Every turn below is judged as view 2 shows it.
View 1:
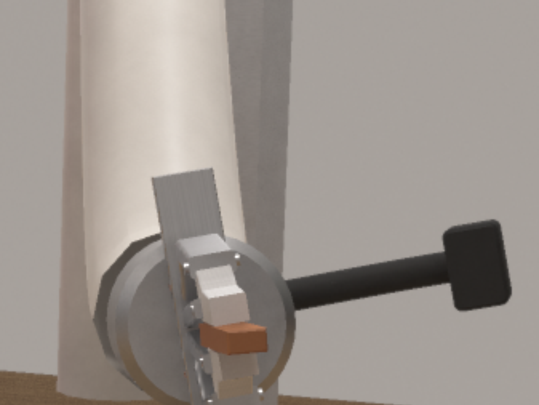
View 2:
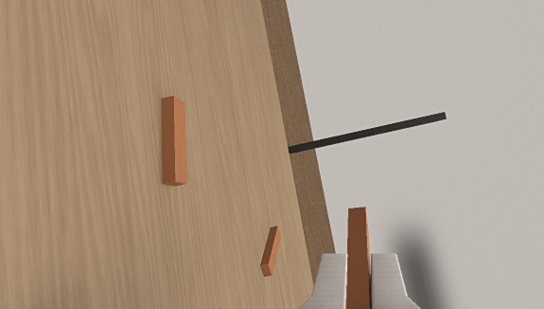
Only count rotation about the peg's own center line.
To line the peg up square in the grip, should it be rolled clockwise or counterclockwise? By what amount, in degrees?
Clockwise, 6 degrees
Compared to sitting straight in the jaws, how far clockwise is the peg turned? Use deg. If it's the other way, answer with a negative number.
-6
